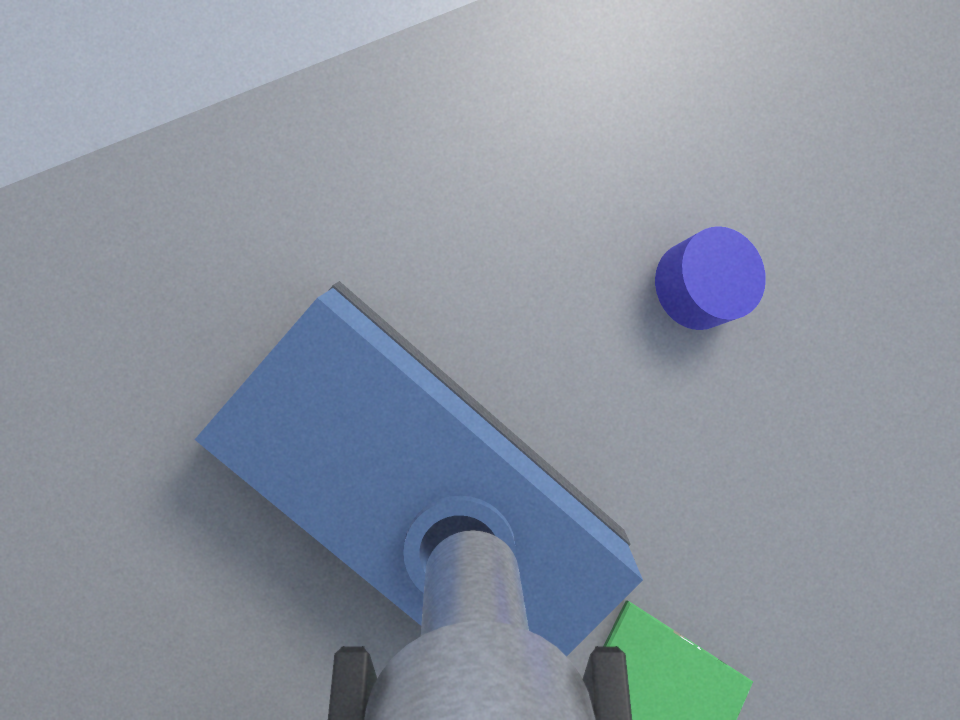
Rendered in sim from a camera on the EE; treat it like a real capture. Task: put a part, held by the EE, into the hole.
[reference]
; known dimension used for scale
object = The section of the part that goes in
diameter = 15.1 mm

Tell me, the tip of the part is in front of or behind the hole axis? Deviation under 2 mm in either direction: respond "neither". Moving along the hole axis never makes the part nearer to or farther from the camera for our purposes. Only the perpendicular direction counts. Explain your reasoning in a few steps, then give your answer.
Leading end at [472, 574], hole at [459, 553]
Gap along the axis ≈ 34.0 mm
Pushed straight in, it lands at [473, 501]
Its miss has a component of 52.8 px toward the viewer
Scale that way ≈ 4.72 px/mm
Offset = 52.8 / 4.72 = 11.2 mm
Final answer: In front

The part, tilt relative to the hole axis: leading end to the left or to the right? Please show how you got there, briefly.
Leading end at [472, 574]
30 mm back along its center line: [477, 680]
If it were straight, that would be at [469, 676]
The difference has a component of 7.2 px to the right
At about 7.91 px/mm, that's 7.2 / 7.91 = 0.9 mm
Its back end leans asin(0.9 / 30) = 2° that way, so its leading end points to the left
Final answer: Left

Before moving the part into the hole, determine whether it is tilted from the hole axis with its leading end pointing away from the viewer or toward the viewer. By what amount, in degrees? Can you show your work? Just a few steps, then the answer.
If it were straight, the part would be seen about 25° from end-on
It's seen about 26° from end-on
Its back end leans 26 - 25 = 1° away from the viewer, so its leading end points toward the viewer
Final answer: Toward, 1°

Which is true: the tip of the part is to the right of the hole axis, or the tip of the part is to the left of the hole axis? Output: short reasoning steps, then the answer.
Leading end at [472, 574], hole at [459, 553]
Gap along the axis ≈ 34.0 mm
Pushed straight in, it lands at [473, 501]
Its miss has a component of 11.9 px to the right
Scale that way ≈ 4.99 px/mm
Offset = 11.9 / 4.99 = 2.4 mm
Final answer: Right

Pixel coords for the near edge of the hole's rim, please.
[461, 515]

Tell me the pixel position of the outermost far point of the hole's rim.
[458, 591]

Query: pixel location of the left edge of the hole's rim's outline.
[419, 552]

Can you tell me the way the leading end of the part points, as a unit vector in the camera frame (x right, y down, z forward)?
[-0.03, -0.20, 0.98]

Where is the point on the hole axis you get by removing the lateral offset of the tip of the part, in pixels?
[454, 638]
